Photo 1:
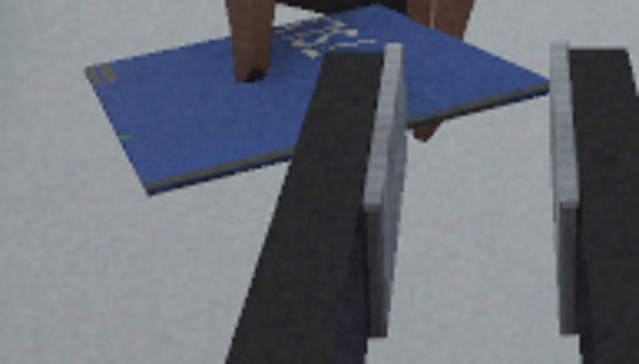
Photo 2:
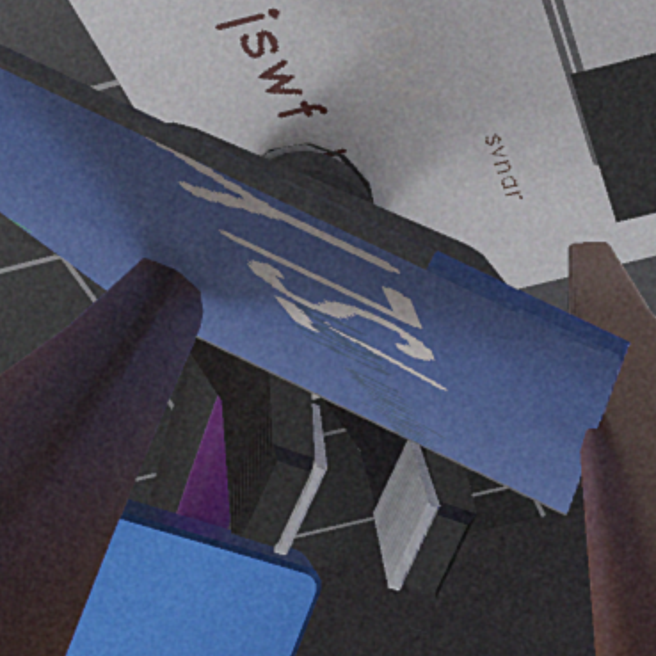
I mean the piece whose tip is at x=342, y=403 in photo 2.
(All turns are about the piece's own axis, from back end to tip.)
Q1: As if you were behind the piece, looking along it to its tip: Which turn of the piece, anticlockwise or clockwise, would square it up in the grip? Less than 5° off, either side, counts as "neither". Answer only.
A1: Anticlockwise

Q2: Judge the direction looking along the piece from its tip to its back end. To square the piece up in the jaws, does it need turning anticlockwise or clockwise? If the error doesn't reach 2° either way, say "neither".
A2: Clockwise

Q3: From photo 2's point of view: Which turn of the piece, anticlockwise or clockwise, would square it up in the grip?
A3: Anticlockwise
